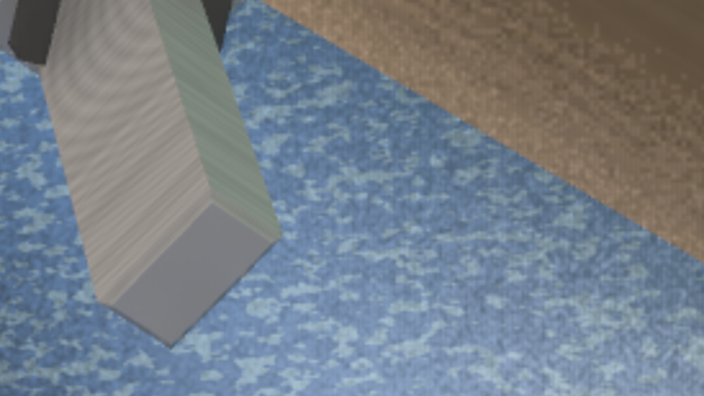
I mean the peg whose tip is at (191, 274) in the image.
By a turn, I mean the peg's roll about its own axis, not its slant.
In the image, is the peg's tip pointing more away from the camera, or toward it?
Toward
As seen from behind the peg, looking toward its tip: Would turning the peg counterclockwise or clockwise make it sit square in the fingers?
Clockwise
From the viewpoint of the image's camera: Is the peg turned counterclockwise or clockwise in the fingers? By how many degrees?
Clockwise, 22°
